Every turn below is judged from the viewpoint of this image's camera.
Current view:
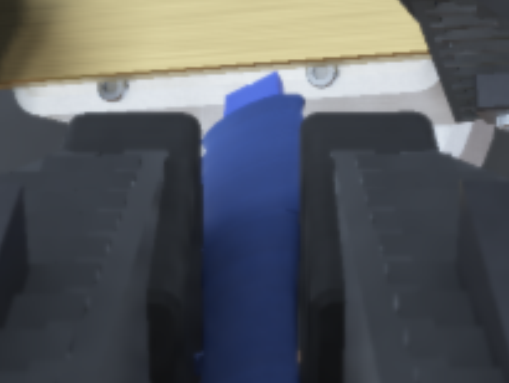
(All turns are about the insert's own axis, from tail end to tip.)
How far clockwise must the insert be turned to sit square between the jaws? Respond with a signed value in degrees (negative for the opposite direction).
28
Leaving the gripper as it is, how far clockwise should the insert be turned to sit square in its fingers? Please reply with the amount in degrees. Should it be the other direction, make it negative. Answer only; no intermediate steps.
28
